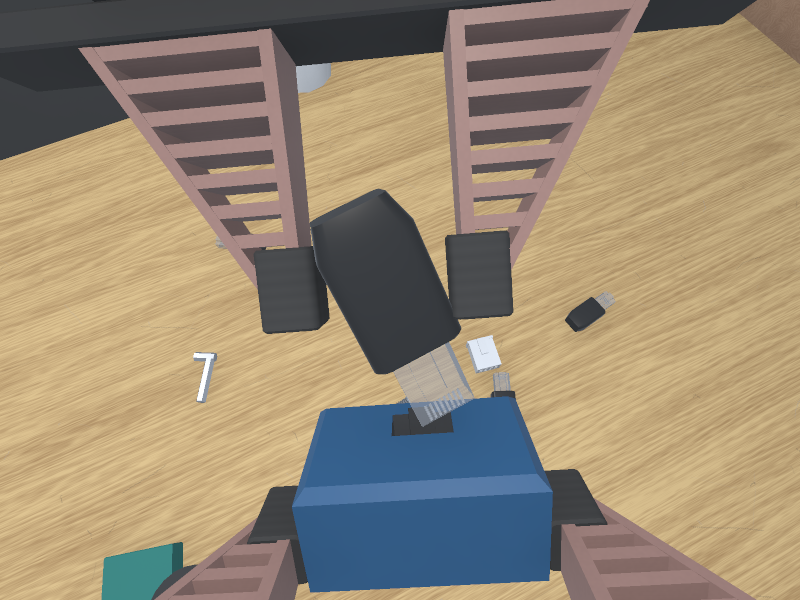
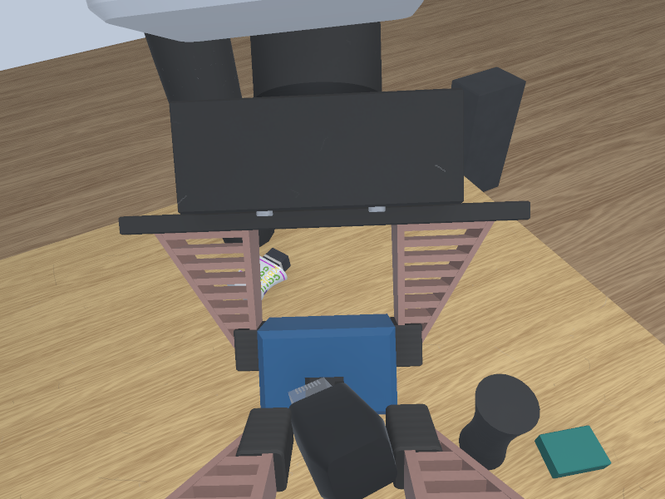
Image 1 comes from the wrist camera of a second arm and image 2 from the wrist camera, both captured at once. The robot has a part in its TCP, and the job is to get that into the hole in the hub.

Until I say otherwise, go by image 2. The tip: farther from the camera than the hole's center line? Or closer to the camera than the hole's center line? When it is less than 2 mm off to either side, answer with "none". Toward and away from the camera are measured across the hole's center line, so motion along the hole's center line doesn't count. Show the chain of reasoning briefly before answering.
Image 2: tip at (309, 394), hole at (324, 388)
Image 1: tip at (443, 405), hole at (422, 423)
Let g be the gap along the axis, d the offset away from image 2's camera, and s the offset to the right in image 2
s ≈ -4.5 mm
In image 2 it looks 2.2 mm out along the axis: 0.38 g + 0.93 d + 0.04 s = 2.2
In image 1 it looks 3.2 mm out along the axis: 0.81 g + 0.57 d + 0.12 s = 3.2
Solving: g = 4.0 mm, d = 0.9 mm
Answer: none
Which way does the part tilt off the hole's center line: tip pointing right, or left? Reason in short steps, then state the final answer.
Tip at (309, 394)
30 mm back along its center line: (341, 440)
If it were straight, that would be at (297, 449)
The difference has a component of 42.1 px right
At about 4.42 px/mm, that's 42.1 / 4.42 = 9.5 mm
Its back end leans asin(9.5 / 30) = 18° that way, so its tip points left
Answer: Left
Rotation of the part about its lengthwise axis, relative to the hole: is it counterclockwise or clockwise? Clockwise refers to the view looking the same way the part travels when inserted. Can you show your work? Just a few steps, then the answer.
Across its tip, its midline runs from (290, 402) to (326, 386)
Matched to the hole, that would run from (290, 397) to (327, 391)
So it's rolled about 14° counterclockwise
Answer: Counterclockwise
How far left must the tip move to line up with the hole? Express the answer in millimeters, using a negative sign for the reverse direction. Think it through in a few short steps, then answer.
Tip at (309, 394), hole at (324, 388)
Gap along the axis ≈ 3.9 mm
Pushed straight in, it lands at (310, 389)
Its miss has a component of 14.4 px left
Scale that way ≈ 3.2 px/mm
Offset = 14.4 / 3.2 = 4.5 mm
Answer: -4.5
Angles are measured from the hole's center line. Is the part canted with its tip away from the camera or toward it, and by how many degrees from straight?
Tip away from the camera, 6°
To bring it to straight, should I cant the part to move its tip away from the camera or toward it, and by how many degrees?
Tip toward the camera, 6°
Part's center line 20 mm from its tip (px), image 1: (402, 321)
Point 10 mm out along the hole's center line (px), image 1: (418, 380)
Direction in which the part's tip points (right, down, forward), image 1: [0.41, 0.85, 0.34]
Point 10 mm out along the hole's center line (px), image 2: (323, 402)
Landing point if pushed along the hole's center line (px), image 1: (444, 421)
